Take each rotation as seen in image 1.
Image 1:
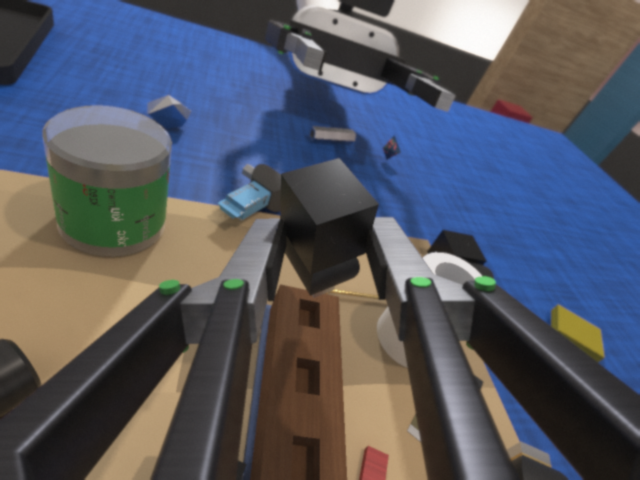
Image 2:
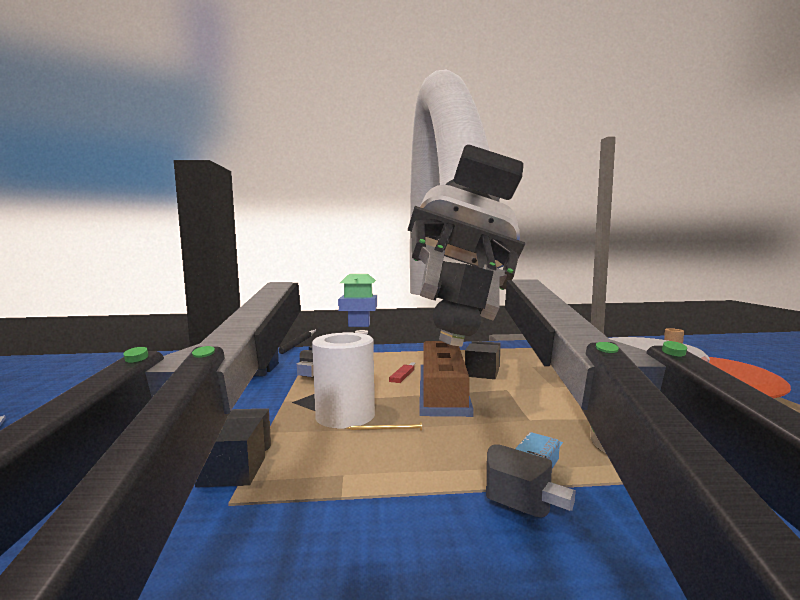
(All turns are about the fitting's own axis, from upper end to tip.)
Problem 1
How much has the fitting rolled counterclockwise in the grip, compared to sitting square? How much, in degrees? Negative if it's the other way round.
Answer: 27.9
